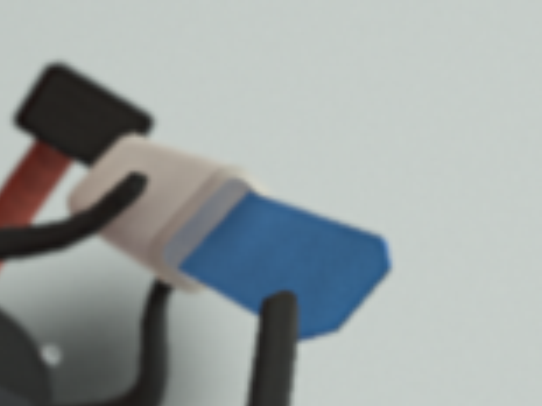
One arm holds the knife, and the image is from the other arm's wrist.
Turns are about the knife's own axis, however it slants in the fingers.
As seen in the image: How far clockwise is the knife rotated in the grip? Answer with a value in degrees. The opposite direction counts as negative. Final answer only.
10

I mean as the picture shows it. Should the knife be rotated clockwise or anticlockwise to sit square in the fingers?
Anticlockwise

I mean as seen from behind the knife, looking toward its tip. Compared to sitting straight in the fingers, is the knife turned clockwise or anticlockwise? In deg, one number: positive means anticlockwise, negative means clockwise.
10
